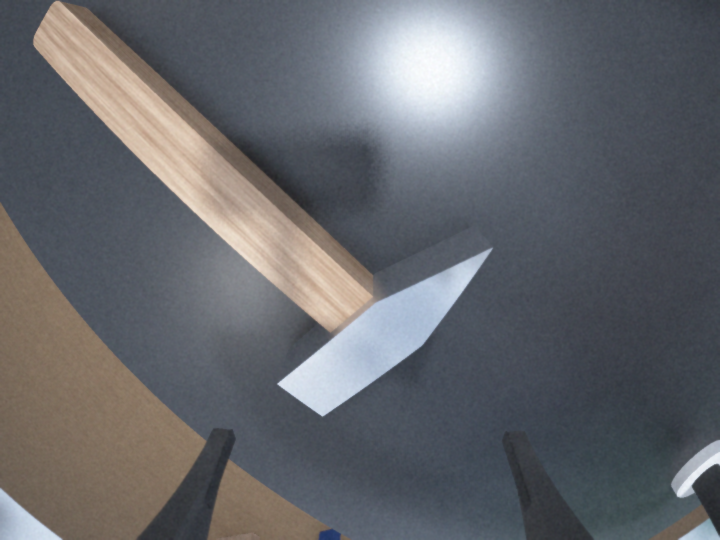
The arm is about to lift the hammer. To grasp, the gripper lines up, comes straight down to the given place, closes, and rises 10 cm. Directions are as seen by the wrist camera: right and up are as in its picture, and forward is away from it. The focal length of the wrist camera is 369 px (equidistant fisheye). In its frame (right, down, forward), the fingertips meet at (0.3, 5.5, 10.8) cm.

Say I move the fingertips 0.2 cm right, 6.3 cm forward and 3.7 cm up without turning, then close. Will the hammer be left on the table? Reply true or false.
true
